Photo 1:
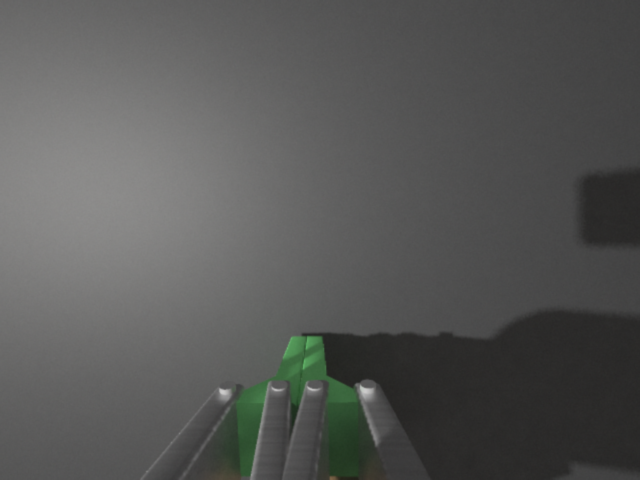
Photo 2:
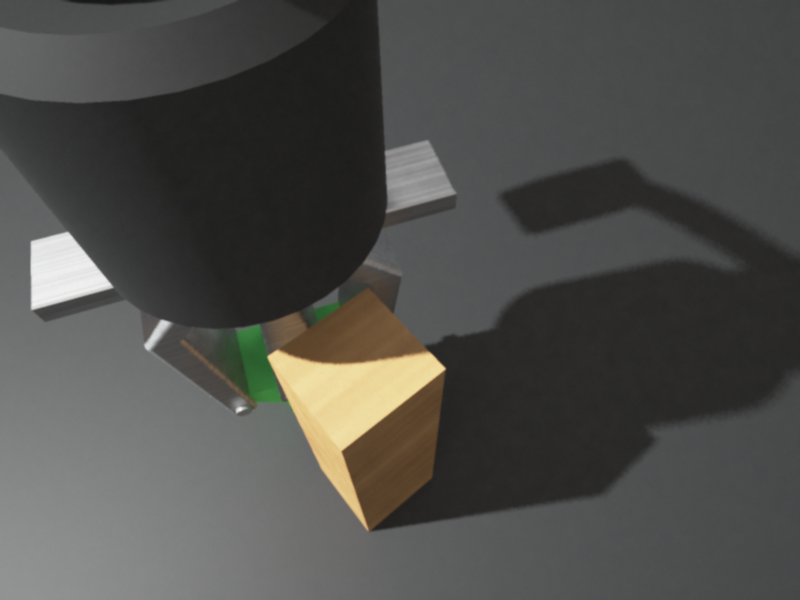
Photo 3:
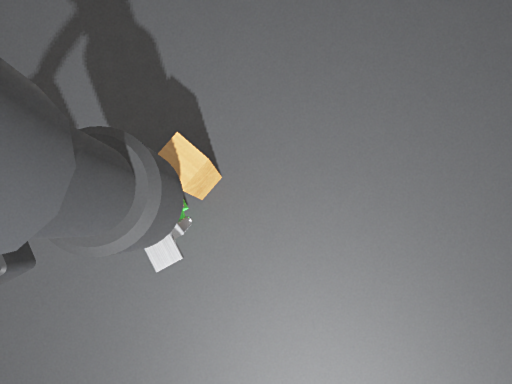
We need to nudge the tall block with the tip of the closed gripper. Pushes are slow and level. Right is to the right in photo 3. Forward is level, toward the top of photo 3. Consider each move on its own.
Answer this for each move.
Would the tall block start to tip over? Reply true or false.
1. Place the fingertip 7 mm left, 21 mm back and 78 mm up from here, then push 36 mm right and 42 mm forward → true
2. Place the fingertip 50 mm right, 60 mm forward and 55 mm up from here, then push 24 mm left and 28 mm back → true
